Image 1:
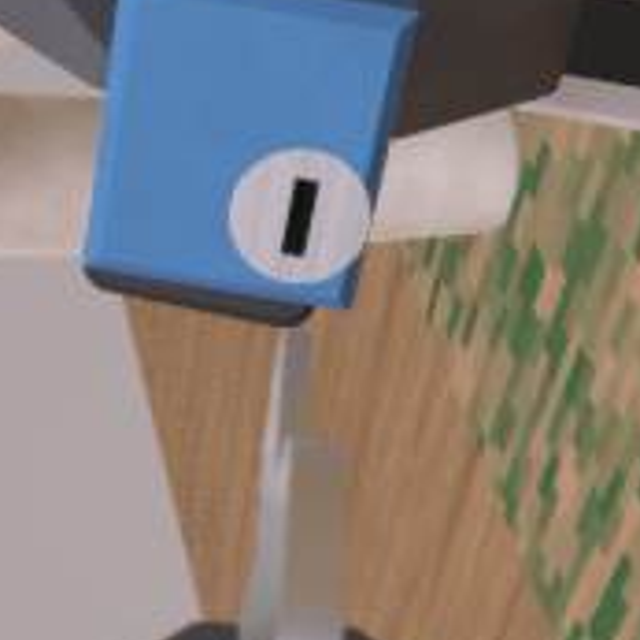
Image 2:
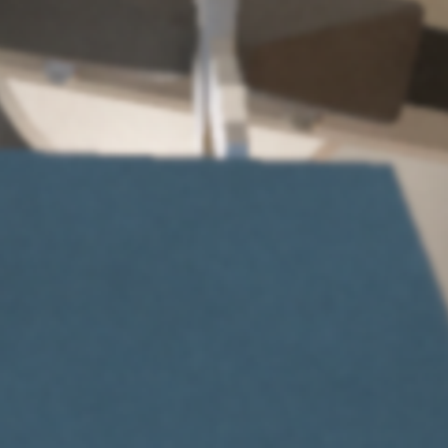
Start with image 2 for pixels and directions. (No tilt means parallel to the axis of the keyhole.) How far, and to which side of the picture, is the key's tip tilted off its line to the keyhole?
2° to the right
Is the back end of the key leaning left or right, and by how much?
Left, 2°
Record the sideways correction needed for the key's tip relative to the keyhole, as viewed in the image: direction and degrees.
Left, 2°
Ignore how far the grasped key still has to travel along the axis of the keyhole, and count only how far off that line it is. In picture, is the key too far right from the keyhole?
No
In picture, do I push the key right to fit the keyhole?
Yes
